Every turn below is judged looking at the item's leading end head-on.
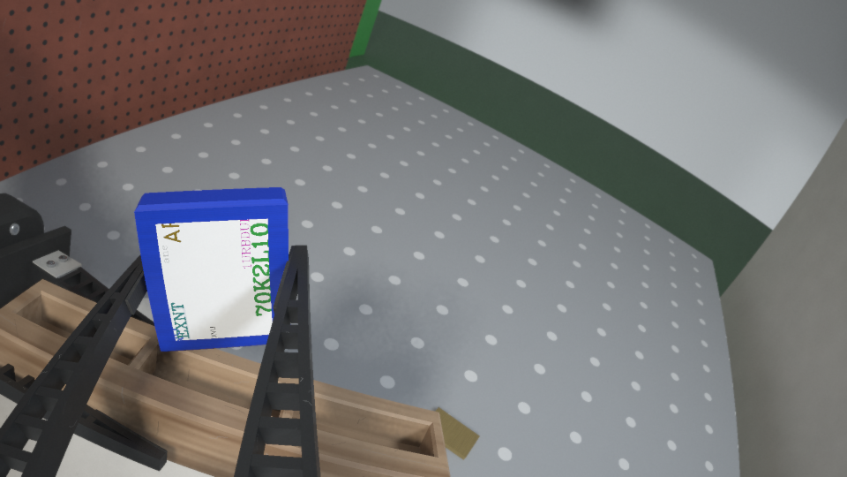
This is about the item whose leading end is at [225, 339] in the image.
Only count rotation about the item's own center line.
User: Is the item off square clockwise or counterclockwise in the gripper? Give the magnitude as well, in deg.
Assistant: clockwise, 17°
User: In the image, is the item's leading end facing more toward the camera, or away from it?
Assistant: away
